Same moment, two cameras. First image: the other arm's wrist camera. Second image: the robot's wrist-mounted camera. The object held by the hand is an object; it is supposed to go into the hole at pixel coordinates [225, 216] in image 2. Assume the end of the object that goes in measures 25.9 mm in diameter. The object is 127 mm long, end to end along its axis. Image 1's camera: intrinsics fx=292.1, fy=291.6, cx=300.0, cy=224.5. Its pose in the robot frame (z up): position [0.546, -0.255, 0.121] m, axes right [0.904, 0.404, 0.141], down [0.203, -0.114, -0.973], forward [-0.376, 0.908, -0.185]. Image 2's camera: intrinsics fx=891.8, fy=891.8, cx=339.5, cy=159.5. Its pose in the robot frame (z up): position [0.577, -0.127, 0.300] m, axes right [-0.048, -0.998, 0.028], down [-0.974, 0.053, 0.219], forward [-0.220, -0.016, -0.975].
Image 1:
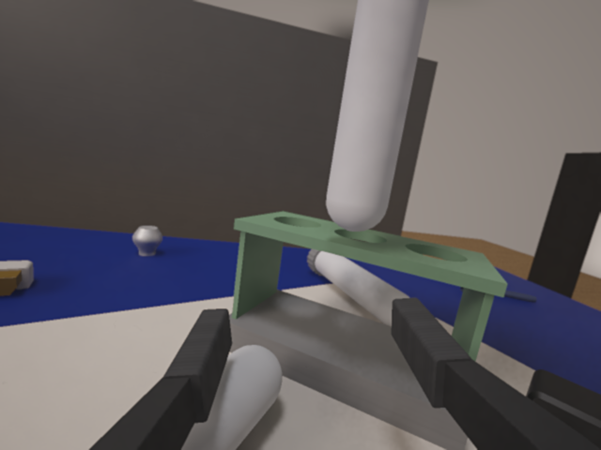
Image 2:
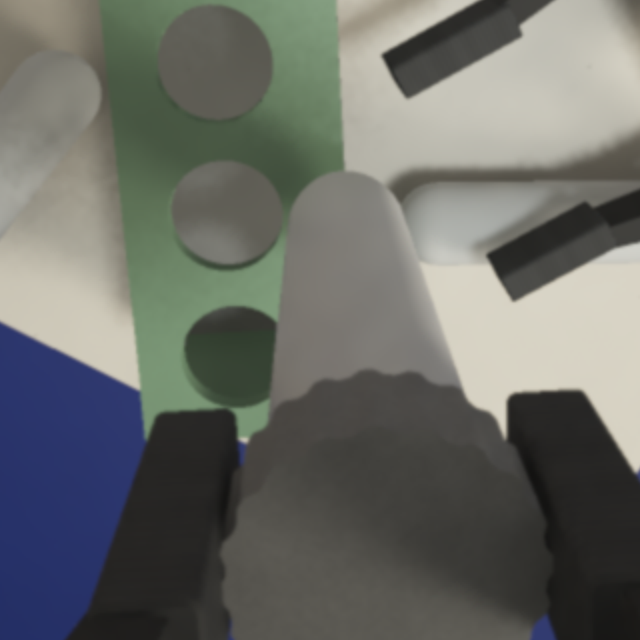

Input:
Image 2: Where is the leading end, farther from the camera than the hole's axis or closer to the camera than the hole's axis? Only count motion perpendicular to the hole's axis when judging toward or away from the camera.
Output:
Closer
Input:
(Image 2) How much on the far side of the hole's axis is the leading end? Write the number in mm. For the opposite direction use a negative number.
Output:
-6.3
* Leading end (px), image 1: x=351, y=230
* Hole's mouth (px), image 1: x=360, y=235
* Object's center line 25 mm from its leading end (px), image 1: x=361, y=172
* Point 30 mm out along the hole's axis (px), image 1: x=370, y=178
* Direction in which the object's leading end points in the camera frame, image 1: [-0.14, 0.97, 0.18]
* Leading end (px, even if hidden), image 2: x=344, y=213
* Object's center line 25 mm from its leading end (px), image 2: x=348, y=246
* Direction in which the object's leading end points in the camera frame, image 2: [-0.03, -0.22, 0.98]
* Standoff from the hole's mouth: 7.0 mm
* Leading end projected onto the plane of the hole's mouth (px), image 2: x=343, y=205
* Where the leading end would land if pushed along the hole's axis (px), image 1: x=348, y=245
